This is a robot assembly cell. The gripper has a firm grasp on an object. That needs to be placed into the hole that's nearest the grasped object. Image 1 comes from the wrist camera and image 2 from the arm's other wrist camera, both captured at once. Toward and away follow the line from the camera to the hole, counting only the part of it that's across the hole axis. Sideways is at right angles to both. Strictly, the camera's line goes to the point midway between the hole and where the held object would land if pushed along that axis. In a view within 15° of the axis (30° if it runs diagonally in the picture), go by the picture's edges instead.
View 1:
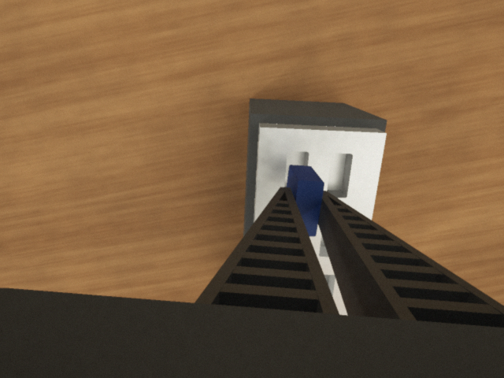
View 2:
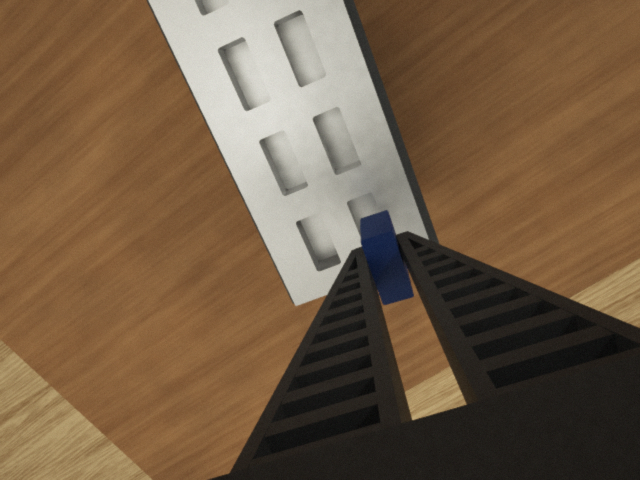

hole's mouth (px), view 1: (296,174)
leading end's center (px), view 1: (297,190)
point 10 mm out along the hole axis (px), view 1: (298,180)
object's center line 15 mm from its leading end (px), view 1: (303,202)
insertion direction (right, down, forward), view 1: [-0.01, -0.33, 0.94]
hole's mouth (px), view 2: (369,223)
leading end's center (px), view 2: (383,243)
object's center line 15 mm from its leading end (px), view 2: (386,260)
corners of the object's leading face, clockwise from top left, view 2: (359,218), (387,209), (407,268), (380,276)
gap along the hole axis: 27 mm
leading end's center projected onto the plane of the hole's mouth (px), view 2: (377,221)
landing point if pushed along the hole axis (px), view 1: (290,173)
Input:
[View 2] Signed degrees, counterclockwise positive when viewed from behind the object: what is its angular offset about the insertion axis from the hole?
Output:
-2
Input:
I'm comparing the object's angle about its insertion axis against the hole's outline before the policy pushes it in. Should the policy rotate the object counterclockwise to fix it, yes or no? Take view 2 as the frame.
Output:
Yes.
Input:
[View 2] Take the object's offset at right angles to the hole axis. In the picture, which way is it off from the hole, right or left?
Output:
right
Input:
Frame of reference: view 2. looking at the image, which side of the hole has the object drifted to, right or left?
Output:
right
